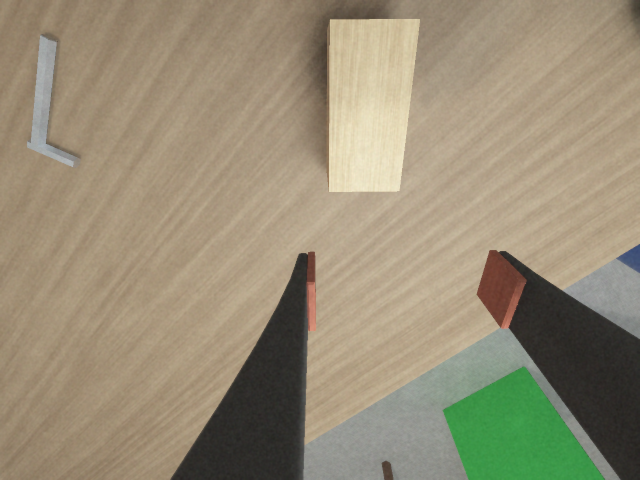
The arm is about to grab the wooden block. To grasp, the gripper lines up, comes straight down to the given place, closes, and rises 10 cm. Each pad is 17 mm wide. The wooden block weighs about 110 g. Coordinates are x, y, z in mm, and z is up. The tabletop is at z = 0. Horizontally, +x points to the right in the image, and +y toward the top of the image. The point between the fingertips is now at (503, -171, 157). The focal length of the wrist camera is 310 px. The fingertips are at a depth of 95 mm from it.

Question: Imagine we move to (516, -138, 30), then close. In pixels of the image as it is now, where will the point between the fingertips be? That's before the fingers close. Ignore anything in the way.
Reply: (378, 109)

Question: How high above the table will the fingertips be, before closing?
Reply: 30 mm

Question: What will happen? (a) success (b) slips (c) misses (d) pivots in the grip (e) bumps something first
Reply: e

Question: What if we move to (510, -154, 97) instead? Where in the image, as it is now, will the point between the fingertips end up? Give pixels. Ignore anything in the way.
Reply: (386, 165)

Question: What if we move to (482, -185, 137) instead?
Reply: (326, 274)
